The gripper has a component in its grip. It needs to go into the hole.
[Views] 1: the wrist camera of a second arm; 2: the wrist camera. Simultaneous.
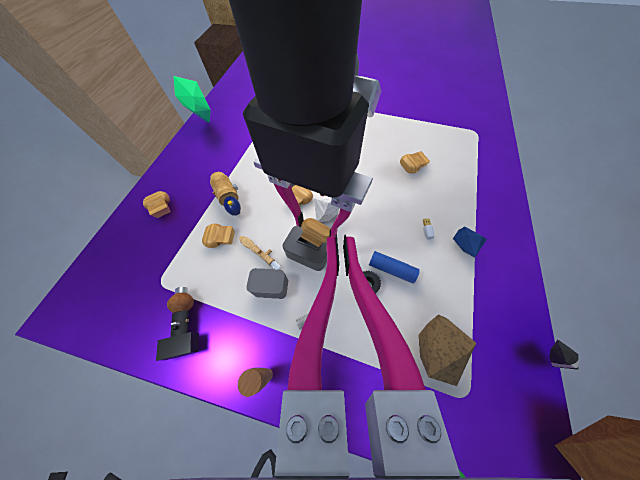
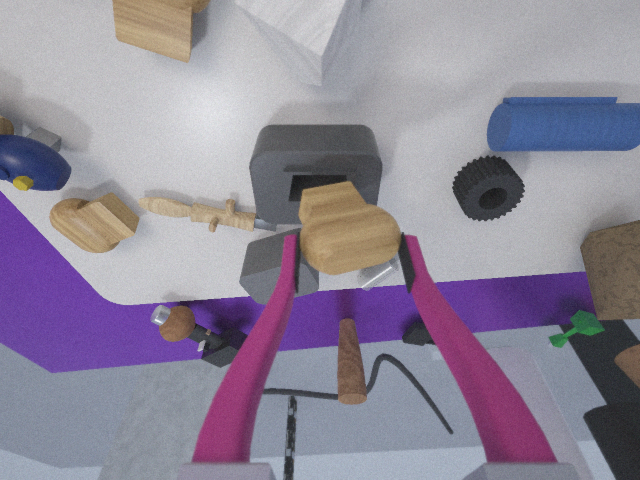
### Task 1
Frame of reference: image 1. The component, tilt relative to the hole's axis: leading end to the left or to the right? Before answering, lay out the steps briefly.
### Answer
Leading end at (311, 238)
30 mm back along its center line: (317, 229)
If it were straight, that would be at (309, 226)
The difference has a component of 7.1 px to the right
At about 0.9 px/mm, that's 7.1 / 0.9 = 7.9 mm
Its tail end leans asin(7.9 / 30) = 15° that way, so its leading end points to the left
So: left
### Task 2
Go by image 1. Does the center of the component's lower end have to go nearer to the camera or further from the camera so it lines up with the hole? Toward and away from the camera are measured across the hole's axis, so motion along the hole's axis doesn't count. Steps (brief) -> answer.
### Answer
Image 1: leading end at (311, 238), hole at (309, 239)
Image 2: leading end at (326, 196), hole at (319, 188)
Let g be the gap along the axis, d the offset away from image 1's camera, and s the offset to the right in image 1
s ≈ 2.4 mm
In image 1 it looks 1.5 mm out along the axis: 0.45 g + 0.89 d - 0.01 s = 1.5
In image 2 it looks 3.3 mm out along the axis: 0.57 g - 0.68 d - 0.46 s = 3.3
Solving: g = 6.1 mm, d = -1.4 mm
So: further
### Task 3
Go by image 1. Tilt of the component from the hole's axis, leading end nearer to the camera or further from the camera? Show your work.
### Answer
Leading end at (311, 238)
30 mm back along its center line: (317, 229)
If it were straight, that would be at (309, 226)
The difference has a component of 4.0 px nearer to the camera
At about 0.79 px/mm, that's 4.0 / 0.79 = 5.1 mm
Its tail end leans asin(5.1 / 30) = 10° that way, so its leading end points further from the camera
So: further
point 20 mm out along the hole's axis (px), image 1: (308, 232)
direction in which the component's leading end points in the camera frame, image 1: [-0.26, 0.31, 0.91]
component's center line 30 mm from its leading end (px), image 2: (353, 243)
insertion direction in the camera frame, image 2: [0.00, -0.69, 0.73]
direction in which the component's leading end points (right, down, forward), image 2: [-0.31, -0.65, 0.69]
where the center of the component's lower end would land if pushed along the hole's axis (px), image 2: (325, 188)
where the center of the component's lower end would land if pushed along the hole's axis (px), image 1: (311, 240)
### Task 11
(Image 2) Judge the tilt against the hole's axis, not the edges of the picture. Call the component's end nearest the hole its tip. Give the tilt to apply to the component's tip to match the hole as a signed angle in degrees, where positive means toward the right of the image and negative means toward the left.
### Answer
+18°
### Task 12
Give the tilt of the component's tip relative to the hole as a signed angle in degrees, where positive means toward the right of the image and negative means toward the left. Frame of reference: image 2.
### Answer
-18°
